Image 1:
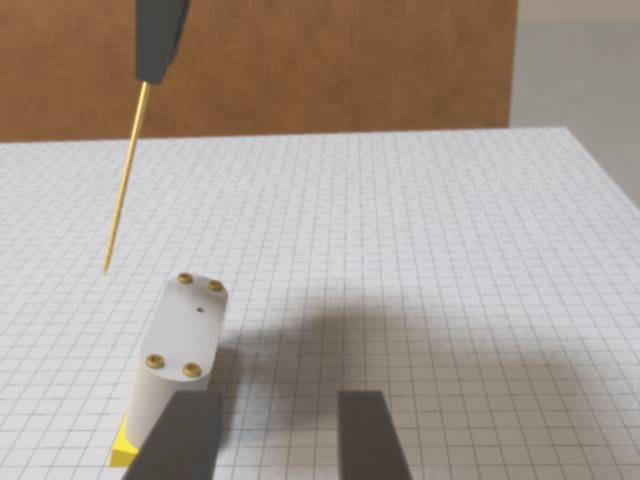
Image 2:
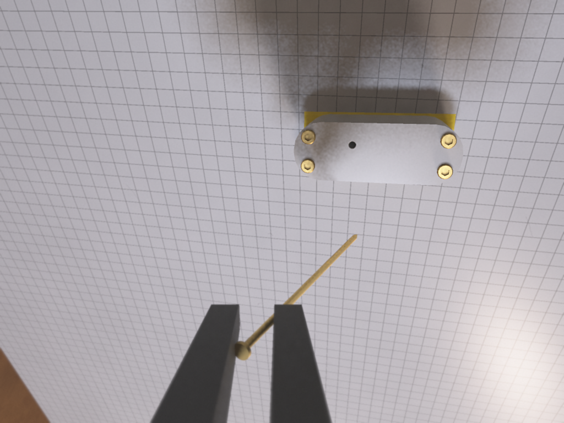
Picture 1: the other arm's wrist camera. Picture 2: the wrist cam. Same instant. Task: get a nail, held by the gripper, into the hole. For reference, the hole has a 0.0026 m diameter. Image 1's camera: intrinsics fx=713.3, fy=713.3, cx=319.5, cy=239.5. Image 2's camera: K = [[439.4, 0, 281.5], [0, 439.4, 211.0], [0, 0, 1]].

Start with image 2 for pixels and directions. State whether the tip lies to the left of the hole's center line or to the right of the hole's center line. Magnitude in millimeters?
right, 8.0 mm

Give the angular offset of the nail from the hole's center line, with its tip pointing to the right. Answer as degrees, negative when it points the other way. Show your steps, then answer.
Tip at (357, 234)
50 mm back along its center line: (299, 293)
If it were straight, that would be at (348, 301)
The difference has a component of 50.1 px to the left
At about 3.73 px/mm, that's 50.1 / 3.73 = 13.4 mm
Its back end leans asin(13.4 / 50) = 16° that way, so its tip points to the right
=> 16

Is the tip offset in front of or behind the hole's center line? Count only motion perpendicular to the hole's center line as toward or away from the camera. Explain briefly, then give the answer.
Image 2: tip at (357, 234), hole at (352, 144)
Image 1: tip at (104, 275), hole at (200, 309)
Let g be the gap along the axis, d the offset away from image 2's camera, and s the offset to the right in image 2
s ≈ 8.0 mm
In image 2 it looks 30.6 mm out along the axis: 0.17 g + 0.98 d - 0.14 s = 30.6
In image 1 it looks 4.0 mm out along the axis: 0.84 g + 0.09 d - 0.54 s = 4.0
Solving: g = 6.6 mm, d = 31.2 mm
=> behind

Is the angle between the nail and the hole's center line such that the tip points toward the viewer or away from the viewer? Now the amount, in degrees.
toward, 2°
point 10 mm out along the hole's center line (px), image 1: (206, 284)
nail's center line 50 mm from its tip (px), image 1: (138, 122)
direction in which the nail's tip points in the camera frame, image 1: [-0.26, 0.95, 0.17]
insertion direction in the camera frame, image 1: [-0.27, 0.86, 0.43]
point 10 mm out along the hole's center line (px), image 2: (350, 149)
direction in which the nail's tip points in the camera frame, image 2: [0.46, -0.28, 0.84]
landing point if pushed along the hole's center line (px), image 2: (357, 228)
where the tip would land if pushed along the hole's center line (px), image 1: (101, 292)
